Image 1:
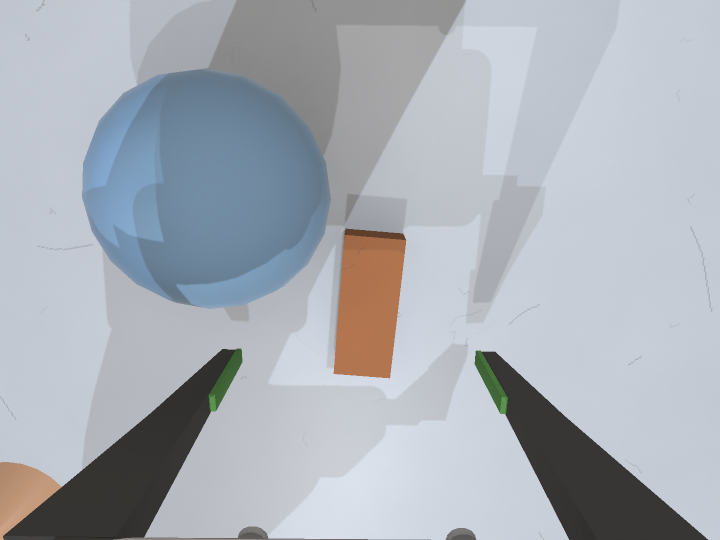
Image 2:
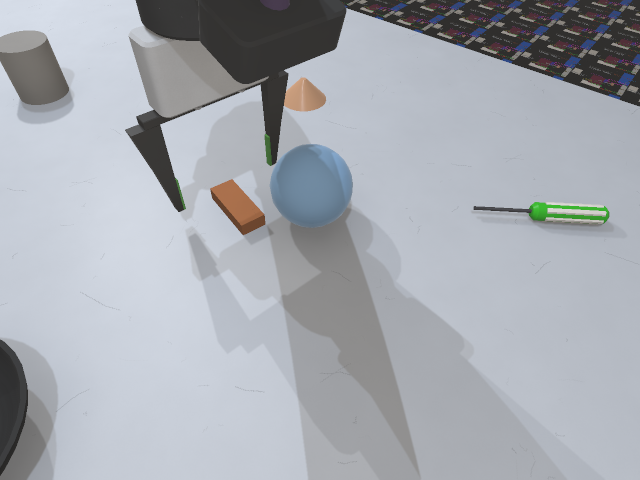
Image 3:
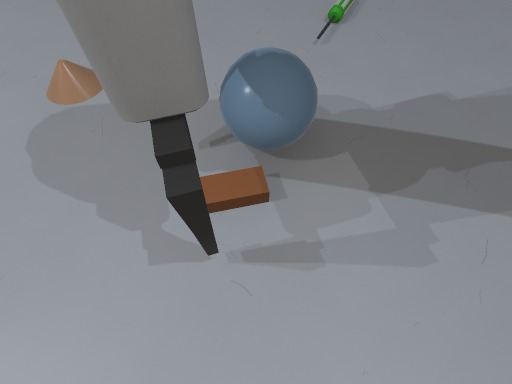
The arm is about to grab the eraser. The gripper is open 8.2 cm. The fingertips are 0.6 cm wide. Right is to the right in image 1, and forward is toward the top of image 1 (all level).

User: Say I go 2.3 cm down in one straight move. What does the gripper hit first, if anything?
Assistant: The table
